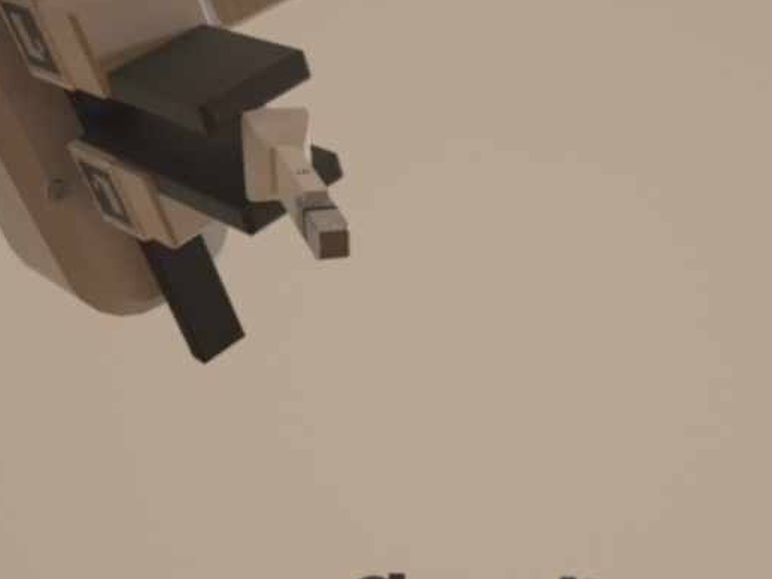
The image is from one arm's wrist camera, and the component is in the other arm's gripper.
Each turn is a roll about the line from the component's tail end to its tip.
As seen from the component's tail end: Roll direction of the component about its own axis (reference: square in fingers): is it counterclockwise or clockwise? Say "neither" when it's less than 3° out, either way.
Counterclockwise
